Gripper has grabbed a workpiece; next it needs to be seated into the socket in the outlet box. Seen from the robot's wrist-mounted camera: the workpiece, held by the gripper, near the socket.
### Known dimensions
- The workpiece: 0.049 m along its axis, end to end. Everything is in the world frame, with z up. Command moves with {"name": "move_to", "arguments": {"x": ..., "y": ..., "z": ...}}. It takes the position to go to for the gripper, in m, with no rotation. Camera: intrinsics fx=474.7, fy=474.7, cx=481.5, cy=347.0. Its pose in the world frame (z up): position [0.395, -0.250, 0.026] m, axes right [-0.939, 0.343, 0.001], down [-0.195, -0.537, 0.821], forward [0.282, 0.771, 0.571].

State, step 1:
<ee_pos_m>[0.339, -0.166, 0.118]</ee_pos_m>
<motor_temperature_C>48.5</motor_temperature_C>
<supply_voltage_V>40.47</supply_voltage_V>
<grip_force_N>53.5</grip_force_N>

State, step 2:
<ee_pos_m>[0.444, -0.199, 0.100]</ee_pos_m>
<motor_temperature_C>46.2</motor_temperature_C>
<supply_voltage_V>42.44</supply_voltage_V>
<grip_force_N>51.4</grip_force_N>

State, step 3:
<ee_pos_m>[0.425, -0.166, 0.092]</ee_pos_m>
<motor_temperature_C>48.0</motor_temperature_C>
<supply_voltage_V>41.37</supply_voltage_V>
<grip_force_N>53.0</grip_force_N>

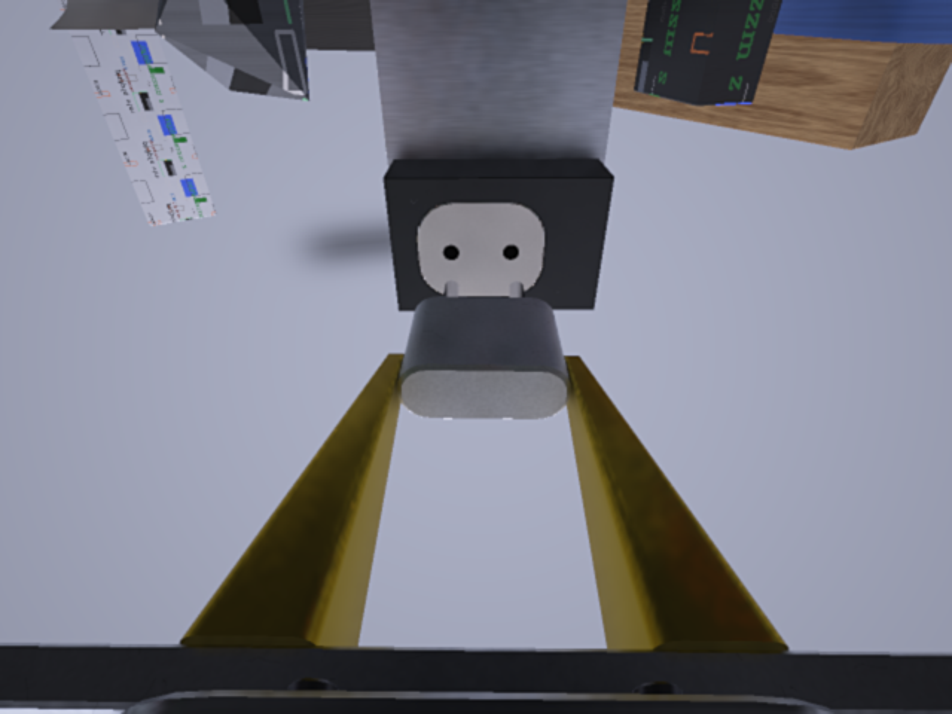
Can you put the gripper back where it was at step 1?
{"name": "move_to", "arguments": {"x": 0.339, "y": -0.166, "z": 0.118}}
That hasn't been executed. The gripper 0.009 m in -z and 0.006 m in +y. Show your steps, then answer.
Now at [0.425, -0.166, 0.092]
Move by [0.000, 0.006, -0.009]
x: 0.425 + 0.000 = 0.425
y: -0.166 + 0.006 = -0.160
z: 0.092 - 0.009 = 0.083
Final answer: {"name": "move_to", "arguments": {"x": 0.425, "y": -0.160, "z": 0.083}}
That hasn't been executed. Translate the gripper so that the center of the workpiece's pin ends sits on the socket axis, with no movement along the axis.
{"name": "move_to", "arguments": {"x": 0.426, "y": -0.166, "z": 0.088}}
